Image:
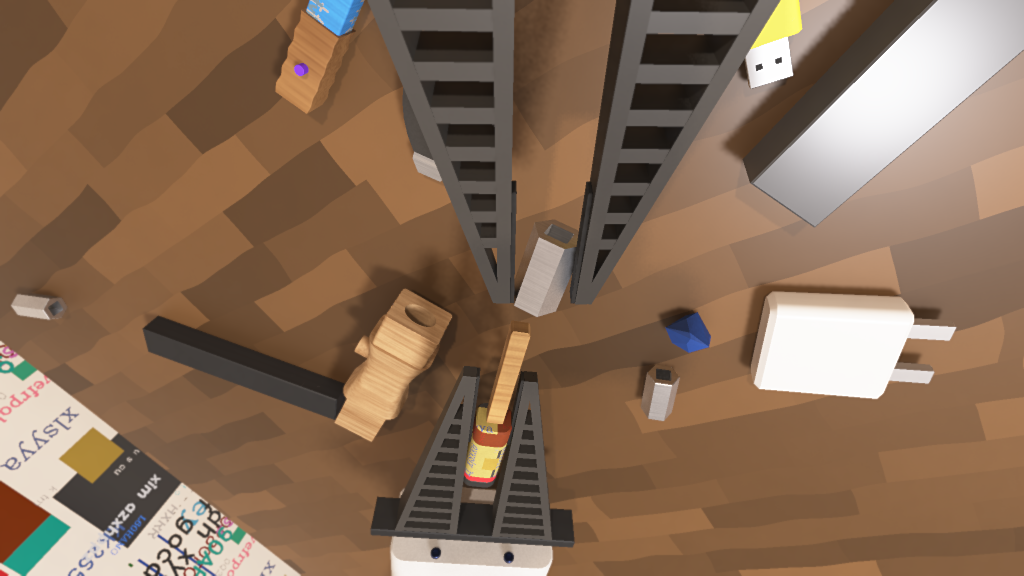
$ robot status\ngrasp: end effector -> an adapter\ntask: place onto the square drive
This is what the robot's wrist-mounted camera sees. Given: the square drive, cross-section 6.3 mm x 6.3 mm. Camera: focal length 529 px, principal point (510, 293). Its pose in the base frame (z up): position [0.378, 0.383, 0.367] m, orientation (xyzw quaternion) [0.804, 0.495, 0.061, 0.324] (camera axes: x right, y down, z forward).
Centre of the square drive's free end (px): (521, 326)
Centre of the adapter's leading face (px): (532, 301)
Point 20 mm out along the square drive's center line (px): (535, 279)
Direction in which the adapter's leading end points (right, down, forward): [-0.27, 0.76, 0.59]
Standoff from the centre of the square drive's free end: 17.8 mm
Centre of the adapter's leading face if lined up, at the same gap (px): (533, 285)
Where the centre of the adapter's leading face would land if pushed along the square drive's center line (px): (520, 343)
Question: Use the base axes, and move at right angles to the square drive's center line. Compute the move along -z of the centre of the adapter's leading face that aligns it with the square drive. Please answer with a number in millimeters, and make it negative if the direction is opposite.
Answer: 7.1
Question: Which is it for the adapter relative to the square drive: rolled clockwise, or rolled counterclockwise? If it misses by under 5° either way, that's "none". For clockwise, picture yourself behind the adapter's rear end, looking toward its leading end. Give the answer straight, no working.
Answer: Clockwise
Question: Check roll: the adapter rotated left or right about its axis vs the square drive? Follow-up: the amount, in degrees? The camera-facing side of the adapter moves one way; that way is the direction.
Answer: 24° left
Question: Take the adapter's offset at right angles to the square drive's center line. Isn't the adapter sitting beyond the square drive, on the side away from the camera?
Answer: No
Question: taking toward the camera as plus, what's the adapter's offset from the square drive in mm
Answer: +7.1 mm
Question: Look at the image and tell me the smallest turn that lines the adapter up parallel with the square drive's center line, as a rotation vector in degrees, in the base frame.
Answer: [3, 3, 4]
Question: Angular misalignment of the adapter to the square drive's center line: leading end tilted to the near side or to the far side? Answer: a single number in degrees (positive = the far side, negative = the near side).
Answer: -4
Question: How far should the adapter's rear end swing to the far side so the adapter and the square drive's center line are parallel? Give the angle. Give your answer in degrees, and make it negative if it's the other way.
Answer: -4
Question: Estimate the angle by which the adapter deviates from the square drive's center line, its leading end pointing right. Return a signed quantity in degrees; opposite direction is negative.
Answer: -4
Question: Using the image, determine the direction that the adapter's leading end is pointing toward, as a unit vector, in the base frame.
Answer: [0.69, -0.72, 0.05]
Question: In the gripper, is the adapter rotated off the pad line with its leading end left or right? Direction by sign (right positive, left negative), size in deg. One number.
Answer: -15
